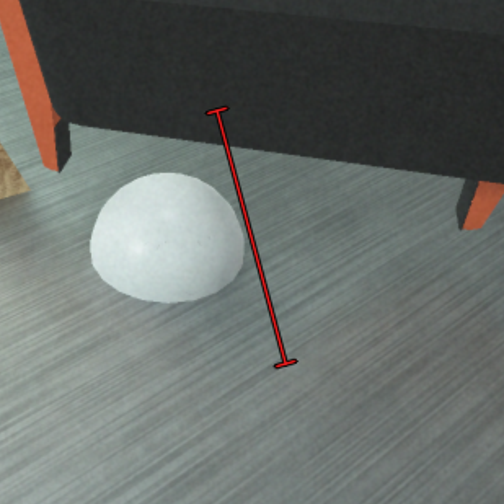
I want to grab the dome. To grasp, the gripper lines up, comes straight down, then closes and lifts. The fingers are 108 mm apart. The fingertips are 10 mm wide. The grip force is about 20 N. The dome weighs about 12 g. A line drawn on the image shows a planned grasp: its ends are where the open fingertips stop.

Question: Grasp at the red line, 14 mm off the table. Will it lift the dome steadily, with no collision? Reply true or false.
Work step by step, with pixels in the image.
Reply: Open fingertips: (217, 110) and (285, 363)
Way in: clear.
The fingers overlap it by 1 mm from their tips.
They meet a corner or a slope.
That's too steep for friction to hold.
Answer: false
